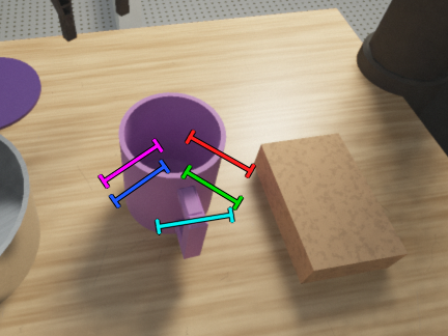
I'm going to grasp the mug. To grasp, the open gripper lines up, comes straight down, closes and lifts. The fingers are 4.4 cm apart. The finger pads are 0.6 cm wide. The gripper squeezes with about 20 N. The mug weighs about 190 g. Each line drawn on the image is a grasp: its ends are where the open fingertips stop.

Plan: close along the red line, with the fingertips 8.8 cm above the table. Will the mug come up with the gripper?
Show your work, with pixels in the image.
Open fingertips: [190, 136] and [250, 170]
Way in: clear.
Between the pads: nothing. They close 0.3 cm short of it.
Answer: No
